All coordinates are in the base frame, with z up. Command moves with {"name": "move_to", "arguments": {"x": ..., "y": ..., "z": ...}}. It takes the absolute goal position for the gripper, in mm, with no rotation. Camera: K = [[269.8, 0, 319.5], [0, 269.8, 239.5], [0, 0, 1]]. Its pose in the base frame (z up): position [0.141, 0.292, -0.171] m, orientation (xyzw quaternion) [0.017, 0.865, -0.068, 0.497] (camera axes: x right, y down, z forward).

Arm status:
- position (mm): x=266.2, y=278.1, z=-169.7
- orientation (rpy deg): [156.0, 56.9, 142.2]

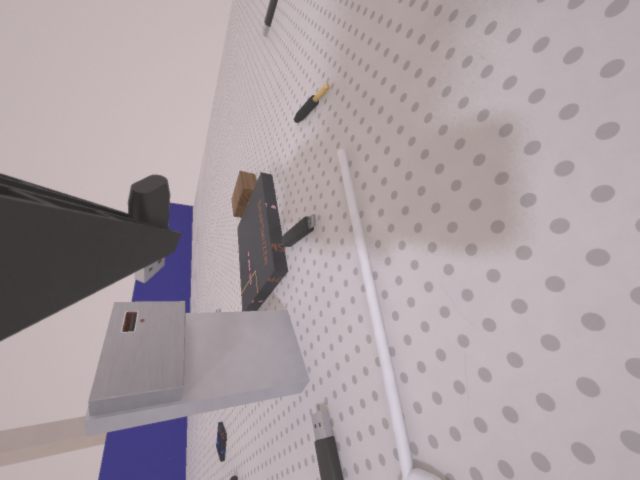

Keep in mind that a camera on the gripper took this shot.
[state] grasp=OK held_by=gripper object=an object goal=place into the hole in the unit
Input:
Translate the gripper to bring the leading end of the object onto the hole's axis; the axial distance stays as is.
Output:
{"name": "move_to", "arguments": {"x": 272.9, "y": 271.6, "z": -162.4}}
